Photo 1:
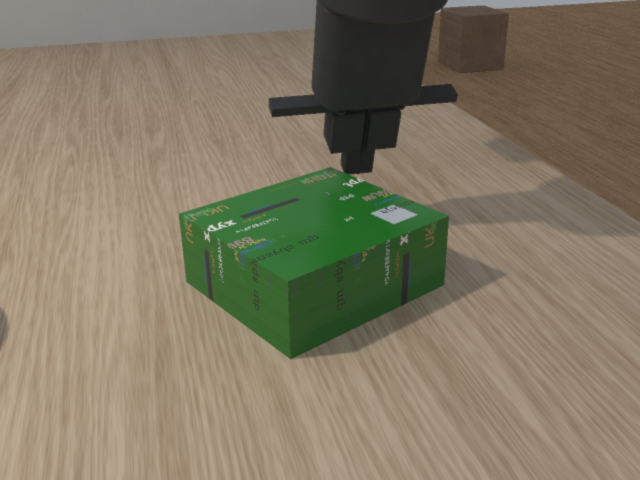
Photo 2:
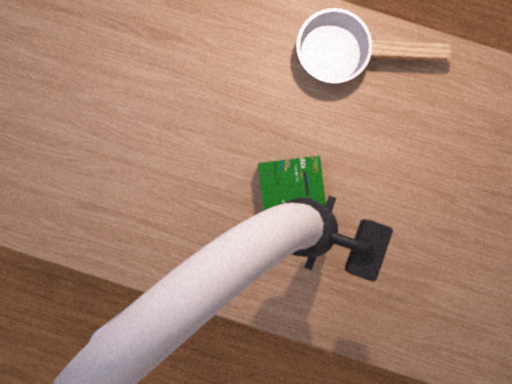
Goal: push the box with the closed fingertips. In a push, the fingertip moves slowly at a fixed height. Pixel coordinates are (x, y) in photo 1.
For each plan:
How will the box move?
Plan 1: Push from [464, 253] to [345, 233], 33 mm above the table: It slides along with almost no turn.
